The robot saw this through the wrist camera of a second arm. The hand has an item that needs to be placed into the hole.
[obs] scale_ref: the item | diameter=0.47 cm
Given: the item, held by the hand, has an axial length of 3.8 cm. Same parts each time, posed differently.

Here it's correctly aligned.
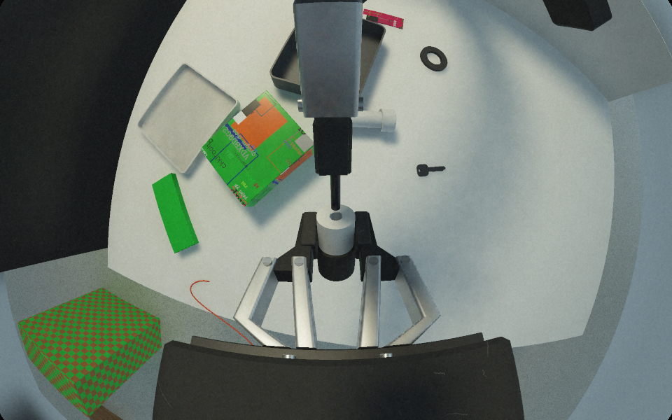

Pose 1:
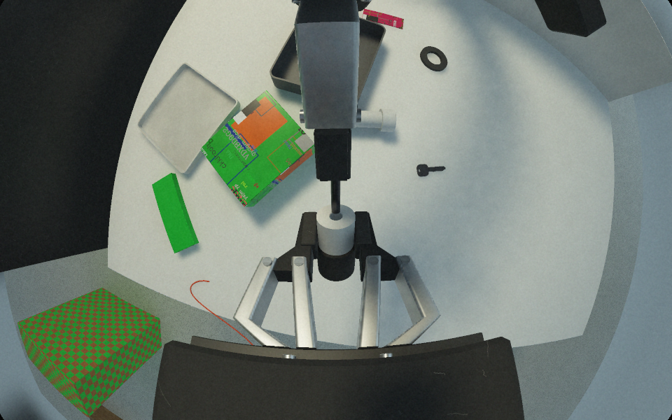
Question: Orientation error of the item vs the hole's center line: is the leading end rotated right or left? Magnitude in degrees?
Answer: 0 deg
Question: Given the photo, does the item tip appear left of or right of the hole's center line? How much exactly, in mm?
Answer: 0 mm
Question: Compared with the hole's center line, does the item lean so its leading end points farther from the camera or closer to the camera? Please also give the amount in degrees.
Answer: 0 deg
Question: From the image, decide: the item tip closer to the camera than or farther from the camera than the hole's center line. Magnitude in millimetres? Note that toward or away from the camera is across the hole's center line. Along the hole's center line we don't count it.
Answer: 3 mm farther
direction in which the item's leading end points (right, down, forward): [0.01, 0.78, 0.63]

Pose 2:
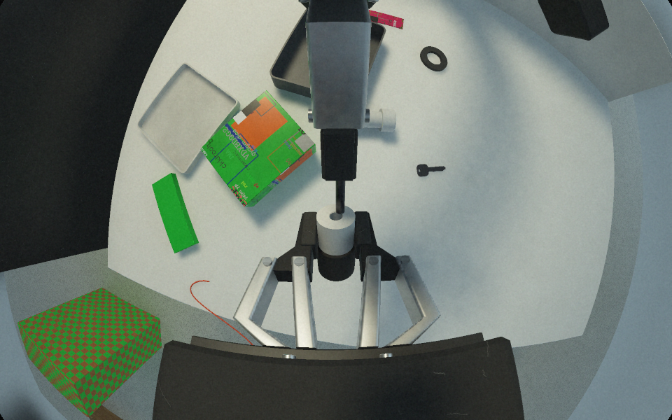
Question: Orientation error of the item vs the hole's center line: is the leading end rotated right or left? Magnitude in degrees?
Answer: 0 deg
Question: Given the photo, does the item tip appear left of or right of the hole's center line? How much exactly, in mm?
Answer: 2 mm right
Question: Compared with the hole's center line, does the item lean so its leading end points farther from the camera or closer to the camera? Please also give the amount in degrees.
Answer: 0 deg
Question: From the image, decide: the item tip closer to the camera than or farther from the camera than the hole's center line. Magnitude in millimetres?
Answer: 3 mm farther
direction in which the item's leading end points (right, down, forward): [0.00, 0.78, 0.62]

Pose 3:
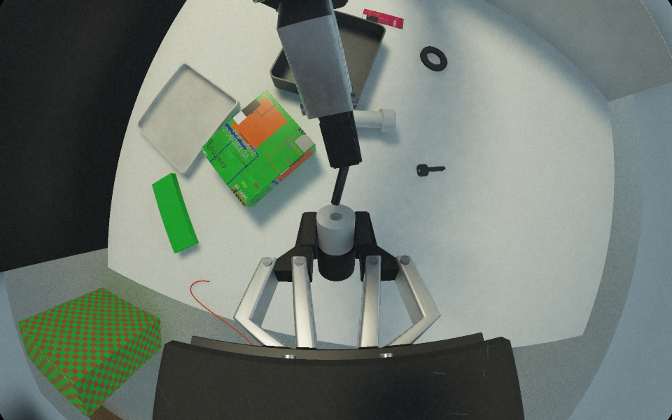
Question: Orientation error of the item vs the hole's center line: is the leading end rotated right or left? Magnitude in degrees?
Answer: 14 deg left
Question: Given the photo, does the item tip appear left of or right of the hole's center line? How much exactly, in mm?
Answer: 0 mm
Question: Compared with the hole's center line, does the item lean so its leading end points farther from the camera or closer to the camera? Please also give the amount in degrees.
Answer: 15 deg closer
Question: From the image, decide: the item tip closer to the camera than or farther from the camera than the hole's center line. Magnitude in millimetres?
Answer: 4 mm farther
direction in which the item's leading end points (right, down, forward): [-0.23, 0.89, 0.40]

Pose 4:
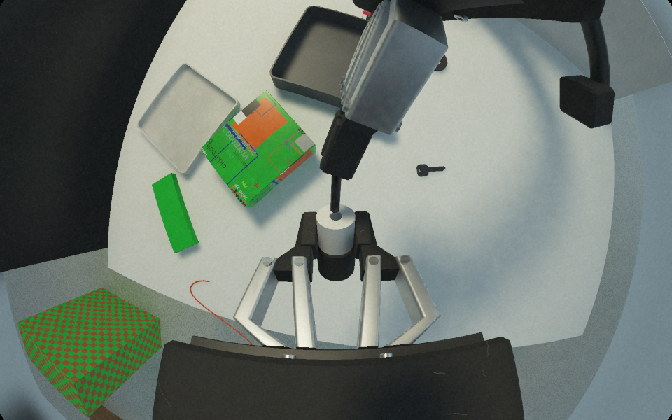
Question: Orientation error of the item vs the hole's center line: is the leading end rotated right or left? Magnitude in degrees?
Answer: 3 deg left
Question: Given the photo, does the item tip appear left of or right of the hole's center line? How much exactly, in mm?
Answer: 0 mm
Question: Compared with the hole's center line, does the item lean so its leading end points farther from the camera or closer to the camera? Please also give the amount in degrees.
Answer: 5 deg closer
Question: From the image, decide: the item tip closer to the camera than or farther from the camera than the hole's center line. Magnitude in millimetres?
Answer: 0 mm
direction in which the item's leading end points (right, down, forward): [-0.04, 0.83, 0.56]

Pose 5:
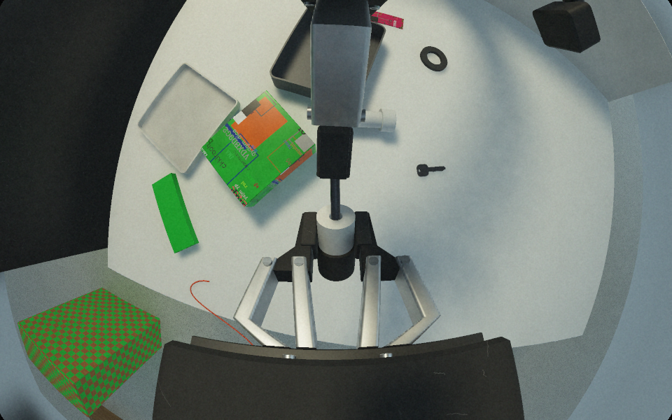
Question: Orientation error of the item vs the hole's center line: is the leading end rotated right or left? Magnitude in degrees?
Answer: 0 deg
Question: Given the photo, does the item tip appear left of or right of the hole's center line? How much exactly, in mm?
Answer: 0 mm
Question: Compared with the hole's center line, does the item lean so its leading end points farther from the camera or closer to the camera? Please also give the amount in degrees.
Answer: 22 deg closer
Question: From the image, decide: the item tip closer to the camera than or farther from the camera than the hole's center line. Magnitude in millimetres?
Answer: 4 mm closer
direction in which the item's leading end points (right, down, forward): [0.01, 0.96, 0.29]

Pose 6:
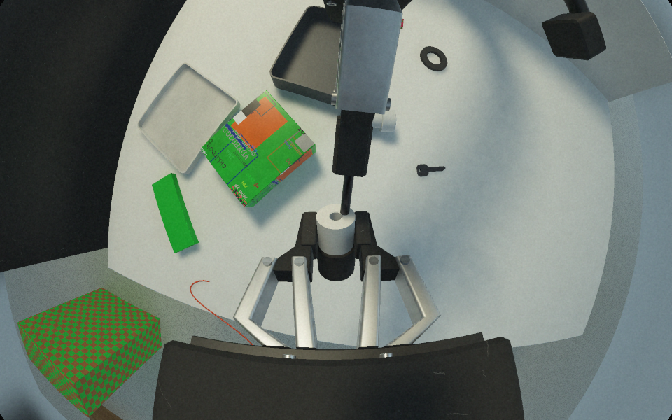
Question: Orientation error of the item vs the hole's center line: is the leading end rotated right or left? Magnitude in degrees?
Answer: 5 deg left
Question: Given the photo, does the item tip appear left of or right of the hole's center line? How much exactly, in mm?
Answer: 4 mm right
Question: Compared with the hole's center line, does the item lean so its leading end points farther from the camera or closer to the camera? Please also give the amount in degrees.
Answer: 7 deg closer
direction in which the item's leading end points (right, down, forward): [-0.08, 0.85, 0.53]

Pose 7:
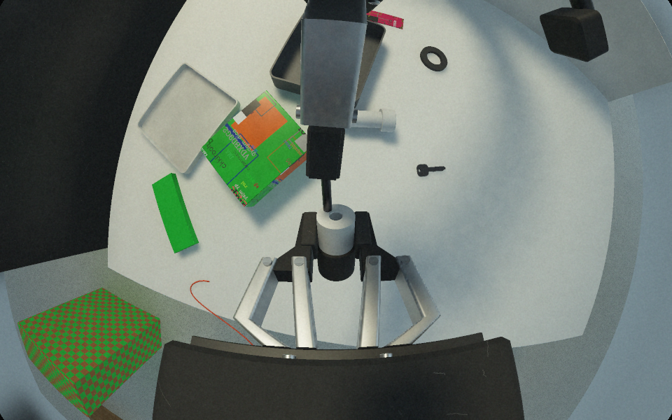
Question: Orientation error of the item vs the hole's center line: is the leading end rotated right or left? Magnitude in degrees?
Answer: 1 deg right
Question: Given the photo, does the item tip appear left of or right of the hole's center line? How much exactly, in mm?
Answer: 4 mm left
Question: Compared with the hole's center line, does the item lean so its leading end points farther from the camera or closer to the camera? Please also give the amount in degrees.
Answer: 0 deg
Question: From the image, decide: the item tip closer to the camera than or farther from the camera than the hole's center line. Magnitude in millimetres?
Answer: 4 mm farther
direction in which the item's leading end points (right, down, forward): [0.03, 0.77, 0.63]
